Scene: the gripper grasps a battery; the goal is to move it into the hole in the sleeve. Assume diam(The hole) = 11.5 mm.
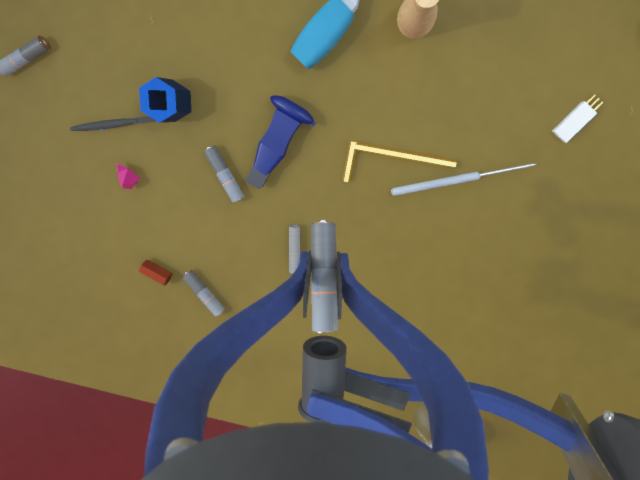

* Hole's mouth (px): (324, 347)
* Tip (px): (325, 331)
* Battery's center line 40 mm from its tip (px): (323, 233)
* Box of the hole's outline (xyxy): [311, 339, 338, 354]
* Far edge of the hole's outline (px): (325, 339)
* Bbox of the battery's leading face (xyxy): [312, 329, 337, 332]
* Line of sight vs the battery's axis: 83.7°
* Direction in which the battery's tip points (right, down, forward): [0.02, 0.99, -0.11]
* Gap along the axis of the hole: 0.0091 m
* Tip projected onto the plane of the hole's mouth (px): (324, 350)
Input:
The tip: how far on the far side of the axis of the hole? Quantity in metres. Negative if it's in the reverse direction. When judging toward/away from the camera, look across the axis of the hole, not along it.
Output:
-0.0026
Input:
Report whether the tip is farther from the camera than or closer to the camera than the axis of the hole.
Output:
Closer
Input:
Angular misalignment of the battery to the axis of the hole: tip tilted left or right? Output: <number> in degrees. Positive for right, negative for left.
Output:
3.4
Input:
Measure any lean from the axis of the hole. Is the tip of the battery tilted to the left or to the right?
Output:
The tip is tilted to the right.
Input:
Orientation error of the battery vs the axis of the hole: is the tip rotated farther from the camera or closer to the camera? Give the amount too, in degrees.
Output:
Closer, 24.1°
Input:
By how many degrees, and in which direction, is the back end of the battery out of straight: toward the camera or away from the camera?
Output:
24.1°, away from the camera
